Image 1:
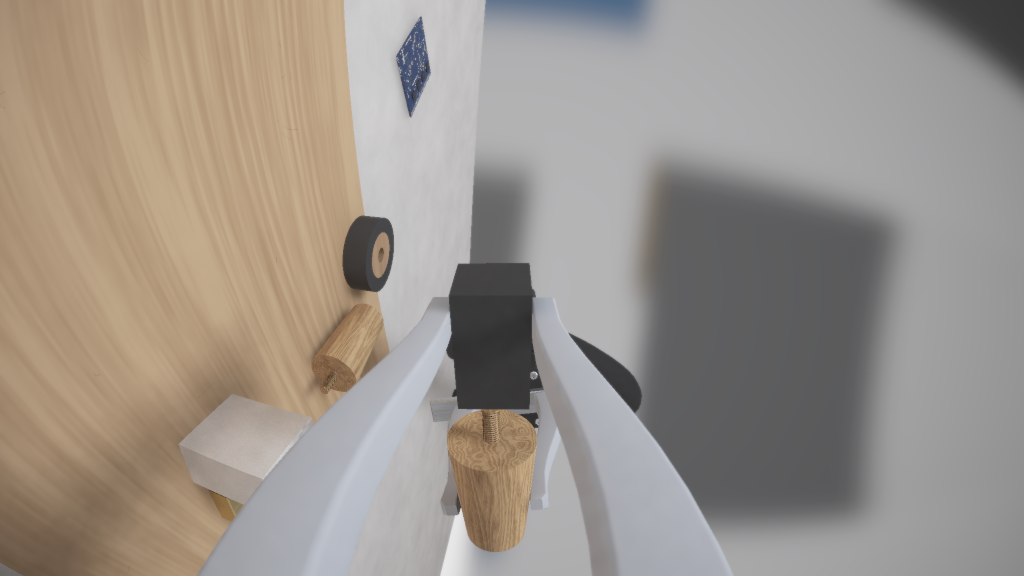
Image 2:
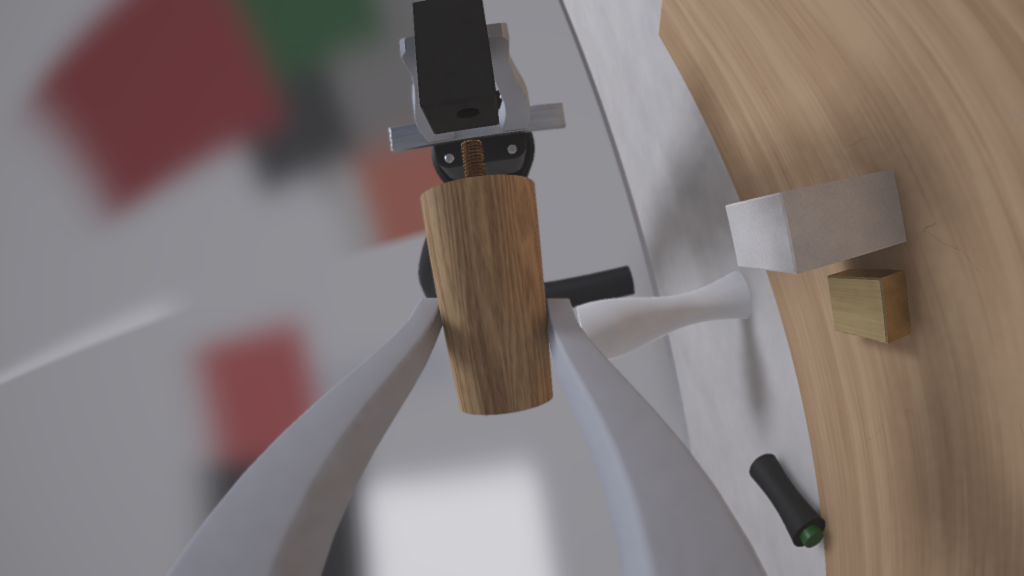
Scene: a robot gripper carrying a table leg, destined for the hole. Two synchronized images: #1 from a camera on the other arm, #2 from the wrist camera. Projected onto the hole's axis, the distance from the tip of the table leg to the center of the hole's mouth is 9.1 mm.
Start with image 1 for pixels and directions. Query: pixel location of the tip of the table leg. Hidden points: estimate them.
(490, 407)
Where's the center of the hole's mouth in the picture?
(489, 384)
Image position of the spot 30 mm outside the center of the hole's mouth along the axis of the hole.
(492, 451)
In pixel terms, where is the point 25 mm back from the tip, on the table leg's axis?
(492, 459)
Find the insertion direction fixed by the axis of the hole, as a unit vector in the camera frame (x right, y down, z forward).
[0.00, -0.90, -0.43]
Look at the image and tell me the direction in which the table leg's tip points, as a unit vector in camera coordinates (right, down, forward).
[0.00, -0.90, -0.43]
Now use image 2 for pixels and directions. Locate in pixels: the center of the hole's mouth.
(468, 113)
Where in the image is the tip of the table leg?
(471, 143)
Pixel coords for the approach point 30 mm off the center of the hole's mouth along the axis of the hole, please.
(481, 217)
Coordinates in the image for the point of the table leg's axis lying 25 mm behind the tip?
(482, 232)
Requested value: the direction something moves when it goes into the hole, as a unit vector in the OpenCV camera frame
[-0.14, -0.99, 0.02]
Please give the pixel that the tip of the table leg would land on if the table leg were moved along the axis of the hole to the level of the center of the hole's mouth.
(467, 113)
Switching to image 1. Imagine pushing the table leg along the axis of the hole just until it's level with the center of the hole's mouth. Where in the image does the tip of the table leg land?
(489, 384)
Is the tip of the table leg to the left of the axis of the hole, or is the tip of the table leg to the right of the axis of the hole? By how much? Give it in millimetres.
0.1 mm right
